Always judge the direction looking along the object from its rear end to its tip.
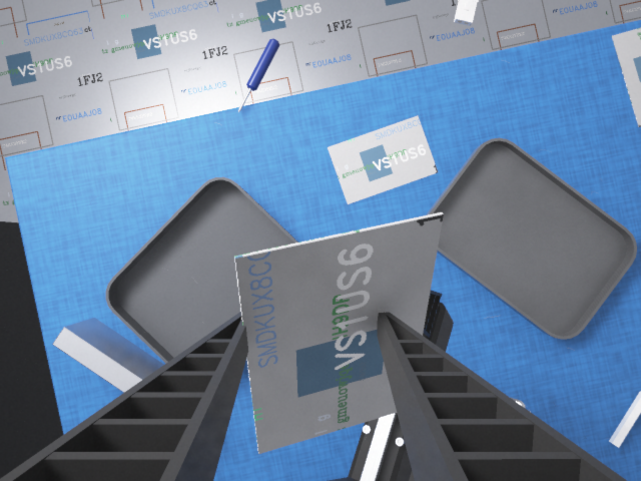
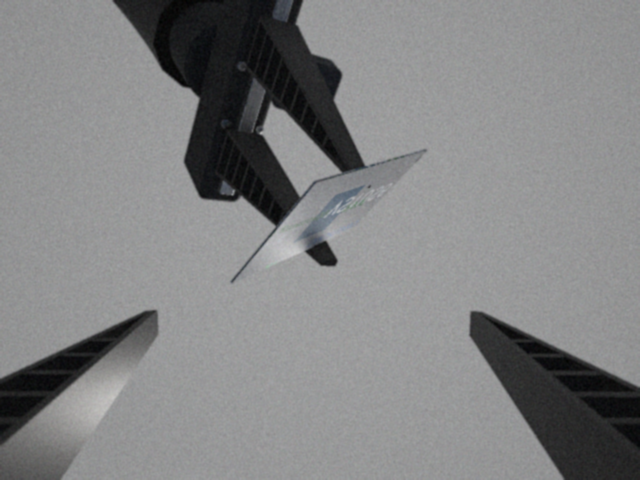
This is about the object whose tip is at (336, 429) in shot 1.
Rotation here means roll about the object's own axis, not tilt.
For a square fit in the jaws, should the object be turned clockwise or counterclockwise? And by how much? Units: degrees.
clockwise, 18°
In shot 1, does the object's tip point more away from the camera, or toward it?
away
